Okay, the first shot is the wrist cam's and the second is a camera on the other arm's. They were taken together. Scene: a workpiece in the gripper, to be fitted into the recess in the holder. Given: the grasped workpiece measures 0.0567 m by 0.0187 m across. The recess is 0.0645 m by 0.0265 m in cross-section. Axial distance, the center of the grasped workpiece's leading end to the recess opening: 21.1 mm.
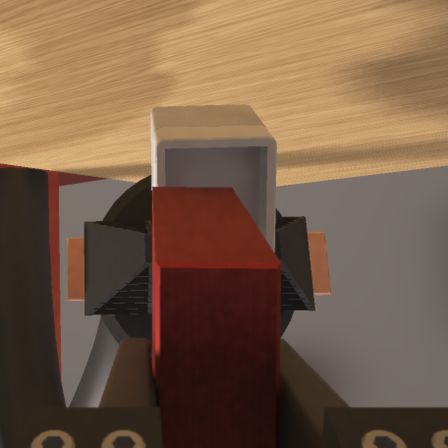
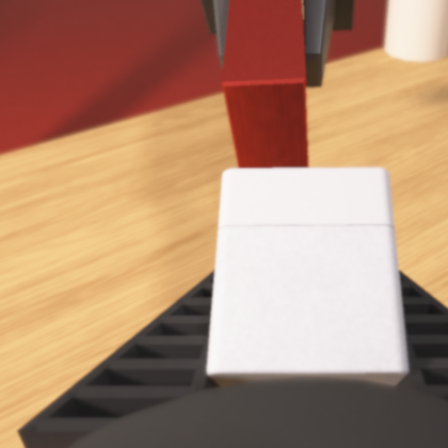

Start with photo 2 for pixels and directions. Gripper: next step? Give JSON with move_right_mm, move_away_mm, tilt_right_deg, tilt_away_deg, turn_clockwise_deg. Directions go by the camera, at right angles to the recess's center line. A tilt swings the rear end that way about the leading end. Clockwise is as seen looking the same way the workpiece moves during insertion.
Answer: {"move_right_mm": 8.5, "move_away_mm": -0.1, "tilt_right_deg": 1, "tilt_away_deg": -10, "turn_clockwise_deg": -1}
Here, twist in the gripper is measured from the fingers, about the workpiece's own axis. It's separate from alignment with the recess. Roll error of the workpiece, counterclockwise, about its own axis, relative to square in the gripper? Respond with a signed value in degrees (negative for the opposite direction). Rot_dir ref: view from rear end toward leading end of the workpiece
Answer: 0
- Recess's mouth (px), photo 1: (216, 262)
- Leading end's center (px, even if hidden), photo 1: (191, 304)
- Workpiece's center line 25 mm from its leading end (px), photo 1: (199, 346)
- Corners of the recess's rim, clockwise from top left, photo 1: (164, 148), (267, 146), (263, 369), (168, 371)
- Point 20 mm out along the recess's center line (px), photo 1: (226, 300)
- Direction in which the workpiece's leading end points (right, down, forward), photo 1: [0.04, -0.05, 1.00]
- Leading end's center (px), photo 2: (273, 166)
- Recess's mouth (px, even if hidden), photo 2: (306, 240)
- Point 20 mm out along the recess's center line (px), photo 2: (305, 169)
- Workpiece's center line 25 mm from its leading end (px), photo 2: (273, 101)
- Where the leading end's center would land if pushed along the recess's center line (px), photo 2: (271, 240)
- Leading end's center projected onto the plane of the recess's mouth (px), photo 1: (184, 264)
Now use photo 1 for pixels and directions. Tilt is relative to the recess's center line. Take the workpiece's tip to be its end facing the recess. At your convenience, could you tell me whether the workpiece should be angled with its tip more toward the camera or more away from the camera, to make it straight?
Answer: Toward
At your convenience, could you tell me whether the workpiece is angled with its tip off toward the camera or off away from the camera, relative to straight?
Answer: Away
